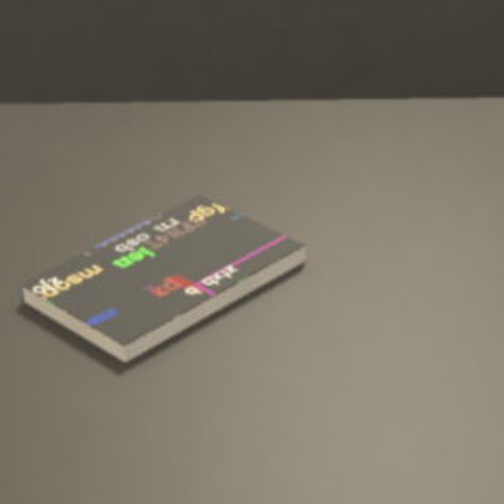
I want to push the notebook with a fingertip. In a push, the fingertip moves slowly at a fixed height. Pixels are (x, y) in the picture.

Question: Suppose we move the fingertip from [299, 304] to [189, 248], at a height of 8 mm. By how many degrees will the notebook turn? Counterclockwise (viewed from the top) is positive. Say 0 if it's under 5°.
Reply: 32
